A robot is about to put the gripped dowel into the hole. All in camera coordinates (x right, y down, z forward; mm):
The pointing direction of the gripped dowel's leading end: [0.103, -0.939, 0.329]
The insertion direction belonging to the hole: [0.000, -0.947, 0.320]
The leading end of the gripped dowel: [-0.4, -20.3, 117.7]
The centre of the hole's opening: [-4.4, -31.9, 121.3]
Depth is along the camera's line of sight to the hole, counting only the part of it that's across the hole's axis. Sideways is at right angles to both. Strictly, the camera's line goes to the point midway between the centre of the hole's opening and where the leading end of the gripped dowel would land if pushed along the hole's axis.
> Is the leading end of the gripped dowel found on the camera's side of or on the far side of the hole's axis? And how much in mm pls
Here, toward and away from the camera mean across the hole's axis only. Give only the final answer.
0.3 mm to the far side
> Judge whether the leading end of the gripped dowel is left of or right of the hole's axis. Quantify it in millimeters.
4.0 mm right
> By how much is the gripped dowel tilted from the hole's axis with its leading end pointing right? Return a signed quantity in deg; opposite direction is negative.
+6
